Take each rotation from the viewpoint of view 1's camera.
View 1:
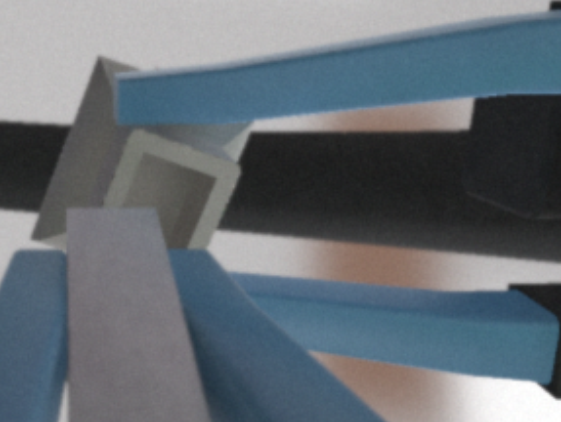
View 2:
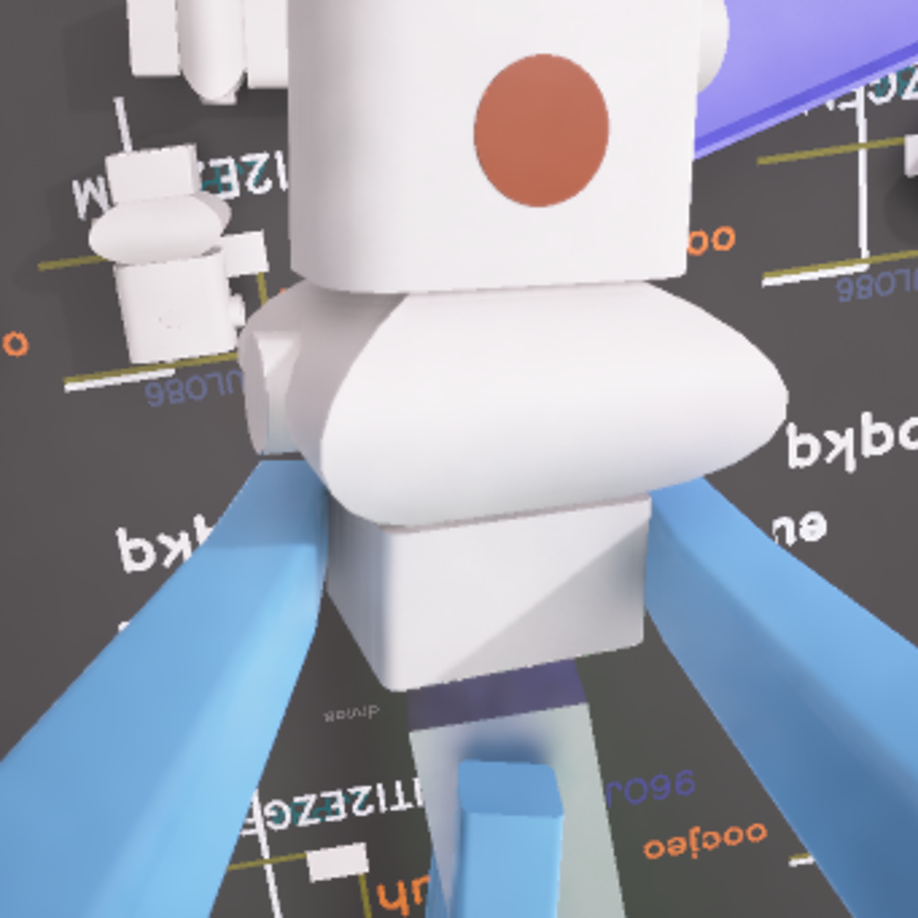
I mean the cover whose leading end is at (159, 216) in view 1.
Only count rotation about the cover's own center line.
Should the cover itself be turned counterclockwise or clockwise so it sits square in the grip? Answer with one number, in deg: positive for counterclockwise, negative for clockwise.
20
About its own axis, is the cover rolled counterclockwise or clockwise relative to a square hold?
clockwise
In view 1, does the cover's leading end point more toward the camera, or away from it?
toward
